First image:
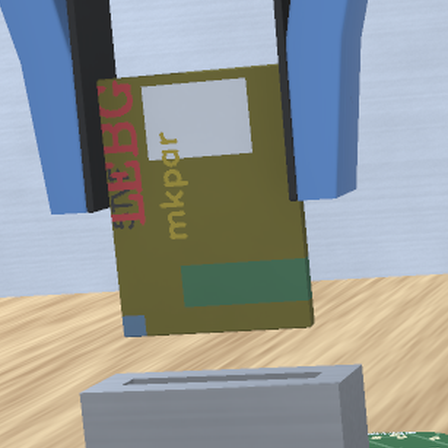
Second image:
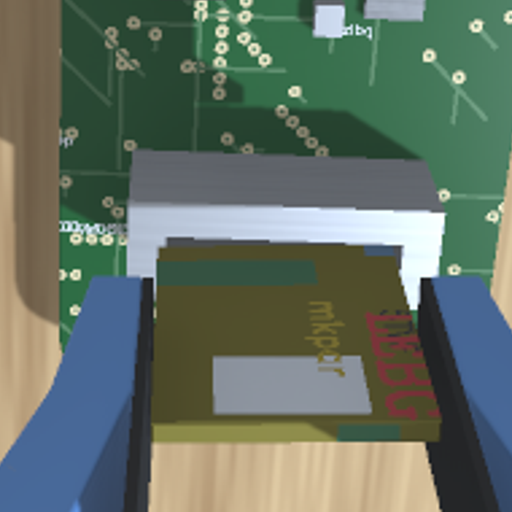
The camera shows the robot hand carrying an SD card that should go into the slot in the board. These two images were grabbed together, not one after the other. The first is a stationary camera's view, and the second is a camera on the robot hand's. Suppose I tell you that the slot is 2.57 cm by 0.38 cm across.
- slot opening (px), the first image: (221, 378)
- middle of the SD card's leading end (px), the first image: (218, 331)
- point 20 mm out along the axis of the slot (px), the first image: (206, 221)
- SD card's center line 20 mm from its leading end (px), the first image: (202, 170)
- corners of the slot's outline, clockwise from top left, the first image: (121, 385), (133, 378), (323, 371), (314, 378)
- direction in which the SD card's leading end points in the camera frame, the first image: [0.09, 0.99, 0.14]
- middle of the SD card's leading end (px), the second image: (274, 253)
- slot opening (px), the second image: (283, 256)
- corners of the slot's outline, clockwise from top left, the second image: (165, 236), (403, 245), (399, 276), (164, 268)
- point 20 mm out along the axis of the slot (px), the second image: (296, 354)
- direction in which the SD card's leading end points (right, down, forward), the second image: [-0.02, -0.43, 0.90]
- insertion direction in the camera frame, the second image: [-0.02, -0.43, 0.90]
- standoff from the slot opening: 6.7 mm
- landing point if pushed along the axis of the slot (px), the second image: (270, 224)
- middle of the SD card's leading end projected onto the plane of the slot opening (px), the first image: (224, 384)

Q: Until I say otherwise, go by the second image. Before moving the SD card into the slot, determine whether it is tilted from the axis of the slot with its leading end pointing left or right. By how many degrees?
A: 0 deg

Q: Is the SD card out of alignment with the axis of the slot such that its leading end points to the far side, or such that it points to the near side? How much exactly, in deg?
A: 0 deg

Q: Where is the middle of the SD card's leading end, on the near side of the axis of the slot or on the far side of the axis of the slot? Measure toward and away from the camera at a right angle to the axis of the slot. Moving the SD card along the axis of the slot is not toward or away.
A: near side

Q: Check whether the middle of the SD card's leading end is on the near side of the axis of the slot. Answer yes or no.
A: yes
